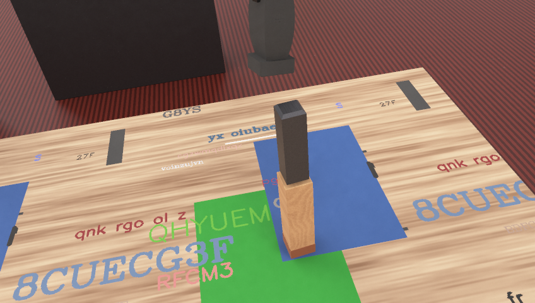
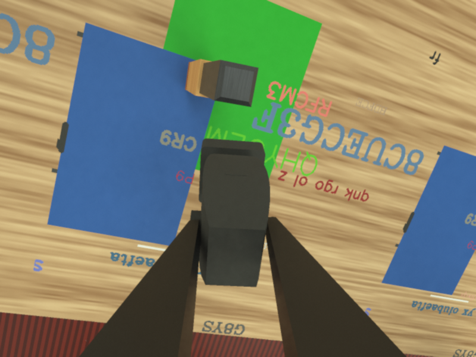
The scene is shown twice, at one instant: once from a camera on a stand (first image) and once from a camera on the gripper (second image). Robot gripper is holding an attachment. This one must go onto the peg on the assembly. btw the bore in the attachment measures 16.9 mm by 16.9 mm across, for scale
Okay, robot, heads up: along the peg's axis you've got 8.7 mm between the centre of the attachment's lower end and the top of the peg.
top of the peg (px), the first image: (289, 106)
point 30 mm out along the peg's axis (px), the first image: (286, 62)
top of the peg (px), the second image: (237, 84)

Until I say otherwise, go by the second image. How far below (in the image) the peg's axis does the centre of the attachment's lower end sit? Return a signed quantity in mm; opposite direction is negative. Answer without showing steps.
32

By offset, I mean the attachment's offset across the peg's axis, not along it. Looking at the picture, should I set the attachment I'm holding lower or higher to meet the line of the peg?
higher
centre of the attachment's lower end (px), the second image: (230, 167)

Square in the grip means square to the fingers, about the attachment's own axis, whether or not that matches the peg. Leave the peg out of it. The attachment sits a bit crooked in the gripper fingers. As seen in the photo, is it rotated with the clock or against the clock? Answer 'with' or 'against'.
with

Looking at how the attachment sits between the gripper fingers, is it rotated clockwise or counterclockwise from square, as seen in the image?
Clockwise
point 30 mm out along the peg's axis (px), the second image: (257, 87)
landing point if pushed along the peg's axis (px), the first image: (271, 81)

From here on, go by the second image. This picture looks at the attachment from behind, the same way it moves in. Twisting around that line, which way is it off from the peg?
Counterclockwise.

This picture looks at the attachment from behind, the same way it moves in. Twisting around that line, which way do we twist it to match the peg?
Clockwise.
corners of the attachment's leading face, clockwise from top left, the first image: (247, 67), (279, 63), (295, 72), (260, 77)
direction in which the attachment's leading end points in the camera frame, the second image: [-0.04, -0.45, 0.89]
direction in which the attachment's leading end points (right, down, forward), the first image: [0.00, 0.89, 0.46]
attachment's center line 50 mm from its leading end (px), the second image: (233, 245)
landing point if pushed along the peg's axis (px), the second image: (226, 162)
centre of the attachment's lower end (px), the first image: (270, 69)
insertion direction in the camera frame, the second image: [-0.22, -0.30, 0.93]
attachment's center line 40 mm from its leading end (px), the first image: (271, 4)

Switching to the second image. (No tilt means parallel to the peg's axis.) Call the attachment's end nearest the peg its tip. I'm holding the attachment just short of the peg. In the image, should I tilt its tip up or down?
Down

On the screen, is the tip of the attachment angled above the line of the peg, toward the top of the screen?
Yes
